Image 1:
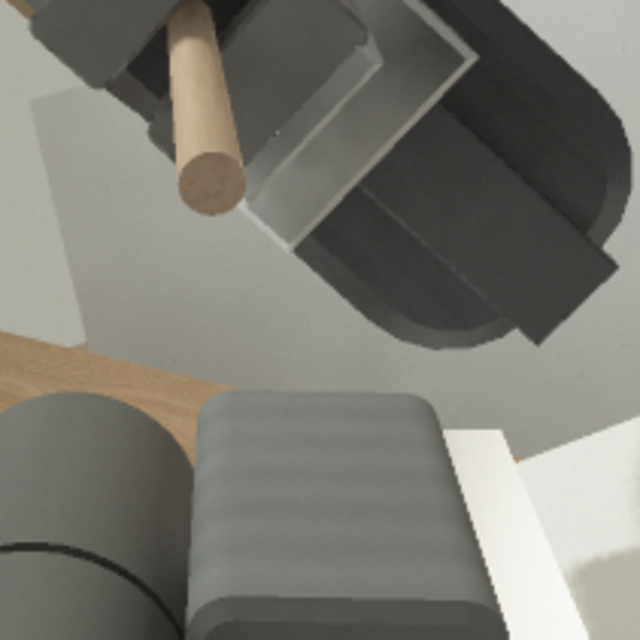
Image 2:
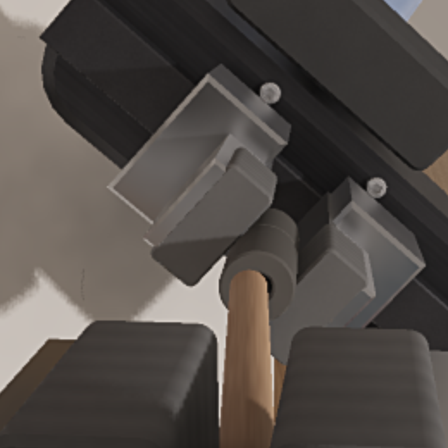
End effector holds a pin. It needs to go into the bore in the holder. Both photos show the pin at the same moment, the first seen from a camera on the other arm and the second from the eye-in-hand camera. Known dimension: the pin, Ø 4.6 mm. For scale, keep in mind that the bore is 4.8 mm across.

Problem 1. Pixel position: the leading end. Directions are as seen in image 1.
[212, 184]
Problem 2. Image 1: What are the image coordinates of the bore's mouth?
[78, 502]
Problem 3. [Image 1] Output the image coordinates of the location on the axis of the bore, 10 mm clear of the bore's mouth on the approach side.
[98, 407]
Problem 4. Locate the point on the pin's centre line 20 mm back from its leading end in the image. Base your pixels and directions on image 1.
[199, 95]
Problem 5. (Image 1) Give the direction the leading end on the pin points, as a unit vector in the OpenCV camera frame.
[0.03, 0.27, -0.96]
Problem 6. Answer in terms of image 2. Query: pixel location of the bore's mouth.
[256, 288]
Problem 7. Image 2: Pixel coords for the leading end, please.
[248, 287]
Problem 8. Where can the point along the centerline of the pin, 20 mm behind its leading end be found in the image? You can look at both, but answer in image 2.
[247, 370]
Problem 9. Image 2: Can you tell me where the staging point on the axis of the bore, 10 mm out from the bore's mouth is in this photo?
[251, 316]
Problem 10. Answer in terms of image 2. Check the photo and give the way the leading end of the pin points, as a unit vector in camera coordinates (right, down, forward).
[-0.12, -0.18, 0.98]
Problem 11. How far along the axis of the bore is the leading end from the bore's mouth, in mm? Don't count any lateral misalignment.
24.6 mm
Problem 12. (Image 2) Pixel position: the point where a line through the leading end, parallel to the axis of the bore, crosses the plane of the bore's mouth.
[263, 223]
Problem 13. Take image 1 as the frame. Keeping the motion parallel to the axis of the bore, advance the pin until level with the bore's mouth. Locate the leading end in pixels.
[205, 339]
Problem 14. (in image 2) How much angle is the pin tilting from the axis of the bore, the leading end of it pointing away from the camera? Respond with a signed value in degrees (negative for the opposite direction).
1
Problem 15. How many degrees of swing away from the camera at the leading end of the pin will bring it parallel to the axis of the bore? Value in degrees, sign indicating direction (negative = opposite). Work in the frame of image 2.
-1
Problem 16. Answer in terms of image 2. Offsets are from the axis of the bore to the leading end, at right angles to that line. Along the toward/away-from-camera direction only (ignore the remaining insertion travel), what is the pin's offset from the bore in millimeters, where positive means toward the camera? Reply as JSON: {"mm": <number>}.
{"mm": 10.9}
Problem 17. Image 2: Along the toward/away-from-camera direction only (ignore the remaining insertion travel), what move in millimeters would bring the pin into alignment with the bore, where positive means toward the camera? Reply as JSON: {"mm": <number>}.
{"mm": -10.9}
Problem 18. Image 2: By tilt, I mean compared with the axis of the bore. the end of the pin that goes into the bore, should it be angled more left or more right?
right
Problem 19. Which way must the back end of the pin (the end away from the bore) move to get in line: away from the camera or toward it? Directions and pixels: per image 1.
Away from the camera
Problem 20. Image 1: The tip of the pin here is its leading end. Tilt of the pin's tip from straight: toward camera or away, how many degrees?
Away, 3°
